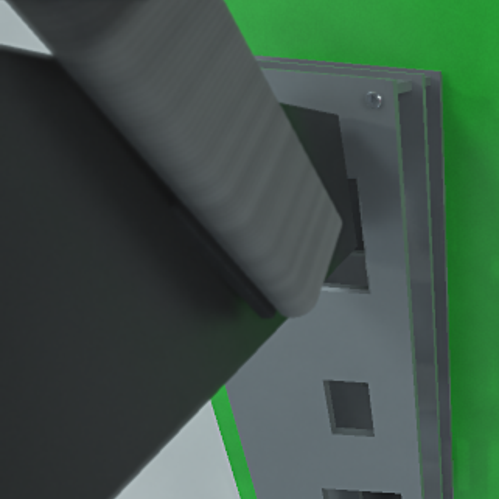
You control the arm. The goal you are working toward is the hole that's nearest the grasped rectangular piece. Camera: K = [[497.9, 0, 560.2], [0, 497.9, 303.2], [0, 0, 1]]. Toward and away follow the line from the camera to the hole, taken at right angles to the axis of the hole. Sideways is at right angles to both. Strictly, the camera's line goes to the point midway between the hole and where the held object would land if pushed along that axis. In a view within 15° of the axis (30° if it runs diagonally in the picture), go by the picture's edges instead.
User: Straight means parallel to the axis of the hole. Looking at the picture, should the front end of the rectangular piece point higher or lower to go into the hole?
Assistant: higher
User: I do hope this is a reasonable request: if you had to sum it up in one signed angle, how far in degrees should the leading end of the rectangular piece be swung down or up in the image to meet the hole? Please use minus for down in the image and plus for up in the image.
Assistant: +2°
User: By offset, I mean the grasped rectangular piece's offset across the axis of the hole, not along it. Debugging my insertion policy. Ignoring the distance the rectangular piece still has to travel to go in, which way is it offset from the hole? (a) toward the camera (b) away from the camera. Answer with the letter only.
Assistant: a
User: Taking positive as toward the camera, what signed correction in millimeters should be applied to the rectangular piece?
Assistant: -10.9 mm
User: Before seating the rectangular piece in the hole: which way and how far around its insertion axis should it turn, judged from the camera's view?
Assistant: clockwise 4°
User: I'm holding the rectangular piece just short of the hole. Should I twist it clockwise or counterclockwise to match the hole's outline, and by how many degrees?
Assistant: Clockwise, 4 degrees.
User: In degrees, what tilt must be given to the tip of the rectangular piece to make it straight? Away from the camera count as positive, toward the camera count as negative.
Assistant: -15°
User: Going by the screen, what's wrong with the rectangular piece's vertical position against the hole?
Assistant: It's high
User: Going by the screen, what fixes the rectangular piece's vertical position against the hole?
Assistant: Bring it lower
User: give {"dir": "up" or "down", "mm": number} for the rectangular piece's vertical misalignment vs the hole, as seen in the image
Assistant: {"dir": "up", "mm": 15.0}
